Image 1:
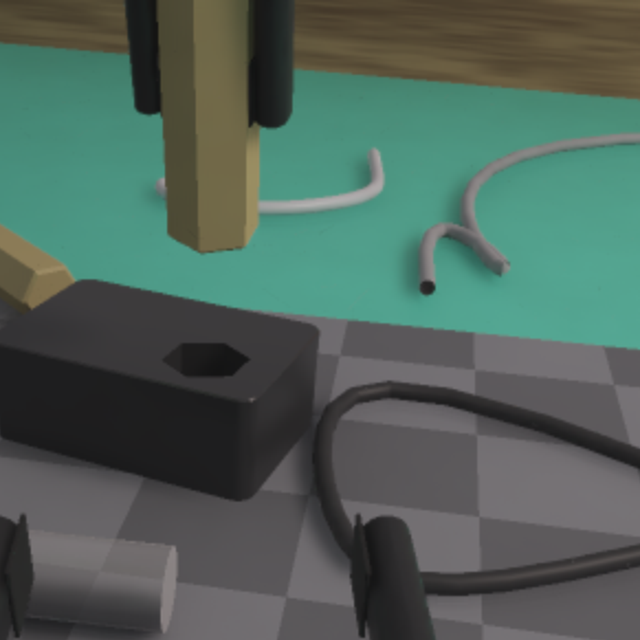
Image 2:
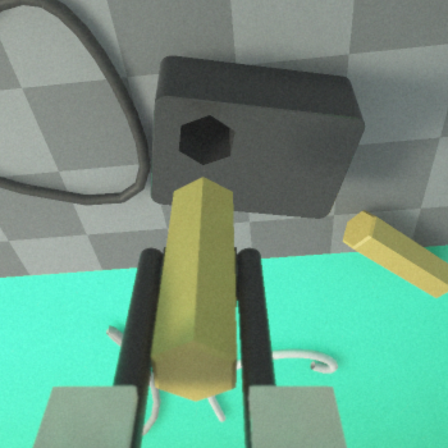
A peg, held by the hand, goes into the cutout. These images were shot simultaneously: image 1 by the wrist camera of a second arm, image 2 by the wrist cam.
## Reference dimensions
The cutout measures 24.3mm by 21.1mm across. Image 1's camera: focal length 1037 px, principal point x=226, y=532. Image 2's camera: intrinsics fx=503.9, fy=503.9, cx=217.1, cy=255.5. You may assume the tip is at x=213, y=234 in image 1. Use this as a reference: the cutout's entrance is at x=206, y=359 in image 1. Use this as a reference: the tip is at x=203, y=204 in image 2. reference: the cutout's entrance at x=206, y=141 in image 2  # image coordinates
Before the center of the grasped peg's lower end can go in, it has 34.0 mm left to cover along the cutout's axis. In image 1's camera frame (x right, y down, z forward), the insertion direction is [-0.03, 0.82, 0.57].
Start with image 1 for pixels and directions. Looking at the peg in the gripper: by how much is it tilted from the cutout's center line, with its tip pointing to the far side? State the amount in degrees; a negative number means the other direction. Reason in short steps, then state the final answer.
If it were straight, the peg would be seen about 71° from end-on
It's seen about 62° from end-on
Its tail end leans 71 - 62 = 9° to the near side, so its tip points to the far side
=> +9

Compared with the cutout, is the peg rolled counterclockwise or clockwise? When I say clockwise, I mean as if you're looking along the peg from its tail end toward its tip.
Counterclockwise

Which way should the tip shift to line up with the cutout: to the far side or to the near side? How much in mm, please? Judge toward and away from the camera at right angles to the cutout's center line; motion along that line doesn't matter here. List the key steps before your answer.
Image 1: tip at x=213, y=234, cutout at x=206, y=359
Image 2: tip at x=203, y=204, cutout at x=206, y=141
Let g be the gap along the axis, d the offset away from image 1's camera, and s the offset to the right in image 1
s ≈ 1.1 mm
In image 1 it looks 31.5 mm out along the axis: 0.9 g + 0.43 d = 31.5
In image 2 it looks 21.7 mm out along the axis: 0.59 g + 0.76 d + 0.26 s = 21.7
Solving: g = 34.2 mm, d = 1.6 mm
=> Near side, 1.6 mm

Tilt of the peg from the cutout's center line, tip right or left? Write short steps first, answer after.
Tip at x=213, y=234
50 mm back along its center line: x=210, y=26
If it were straight, that would be at x=218, y=17
The difference has a component of 8.0 px left
At about 4.46 px/mm, that's 8.0 / 4.46 = 1.8 mm
Its tail end leans asin(1.8 / 50) = 2° that way, so its tip points right
=> Right
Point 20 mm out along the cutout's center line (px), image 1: x=207, y=289
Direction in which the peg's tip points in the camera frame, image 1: [0.00, 0.72, 0.69]
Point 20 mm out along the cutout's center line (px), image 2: x=205, y=174
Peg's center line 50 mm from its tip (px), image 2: x=198, y=304
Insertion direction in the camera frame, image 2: [0.00, -0.76, 0.65]
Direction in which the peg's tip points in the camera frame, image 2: [0.01, -0.64, 0.77]
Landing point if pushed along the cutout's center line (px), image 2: x=205, y=145
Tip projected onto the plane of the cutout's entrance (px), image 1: x=210, y=356
